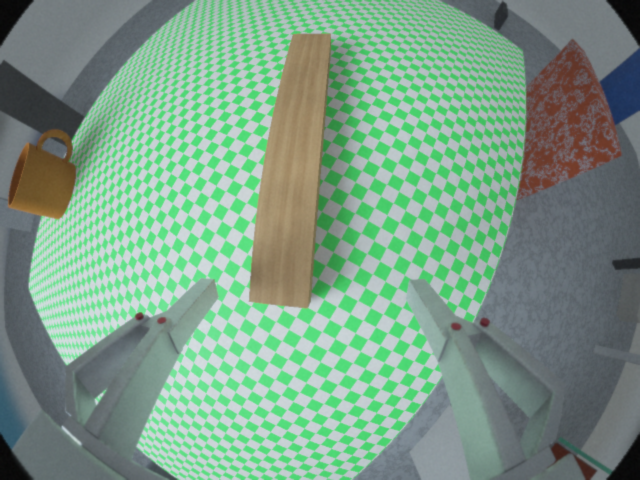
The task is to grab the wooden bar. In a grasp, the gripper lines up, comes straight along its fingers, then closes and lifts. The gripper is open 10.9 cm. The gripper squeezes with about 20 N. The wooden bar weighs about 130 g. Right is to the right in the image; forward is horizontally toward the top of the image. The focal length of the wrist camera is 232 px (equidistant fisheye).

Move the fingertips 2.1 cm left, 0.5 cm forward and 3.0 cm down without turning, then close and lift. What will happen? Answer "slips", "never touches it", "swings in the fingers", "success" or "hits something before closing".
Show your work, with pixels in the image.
Open fingertips: [211, 277] and [363, 279]
Their height above the table: 0.7 cm
Way in: clear.
The fingers overlap it by 2.2 cm from their tips.
Width at the pads: 3.8 cm
Once gripped, the pads press on it head-on.
Weight: about 130 g
Center of mass: [298, 134]
The pads can hold that.
Answer: success

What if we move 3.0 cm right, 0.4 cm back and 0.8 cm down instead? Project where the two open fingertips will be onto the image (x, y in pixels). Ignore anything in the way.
[269, 296] and [447, 291]

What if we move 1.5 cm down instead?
[227, 286] and [399, 287]
